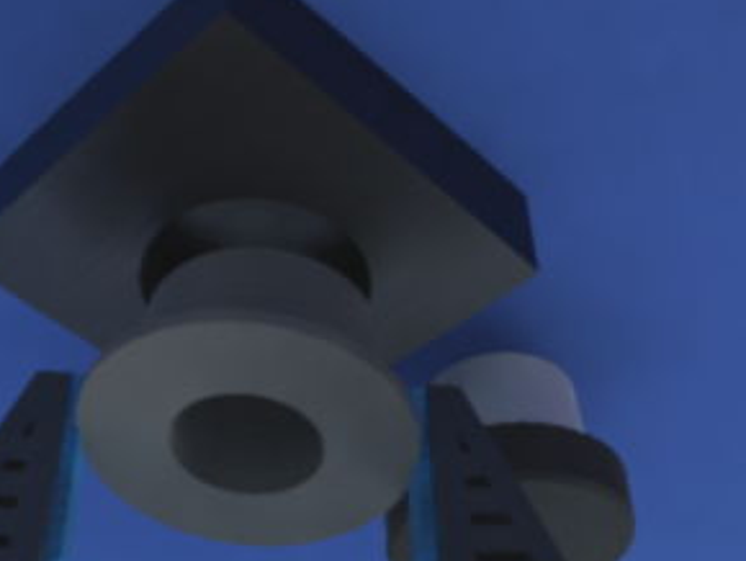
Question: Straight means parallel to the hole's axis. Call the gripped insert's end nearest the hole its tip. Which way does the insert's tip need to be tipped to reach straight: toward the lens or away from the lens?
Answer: Toward the lens, by 3°.

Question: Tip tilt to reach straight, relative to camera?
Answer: 3° toward the camera.

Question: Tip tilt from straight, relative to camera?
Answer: 3° away from the camera.

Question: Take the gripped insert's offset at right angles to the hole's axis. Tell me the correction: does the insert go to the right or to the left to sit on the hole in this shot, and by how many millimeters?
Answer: To the left, 1.4 millimeters

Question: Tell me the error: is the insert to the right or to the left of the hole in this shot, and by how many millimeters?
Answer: To the right, 1.4 millimeters

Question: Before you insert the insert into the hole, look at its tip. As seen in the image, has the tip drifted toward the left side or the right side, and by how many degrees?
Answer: The right side, 3 degrees

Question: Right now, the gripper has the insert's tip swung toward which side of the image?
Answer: Right
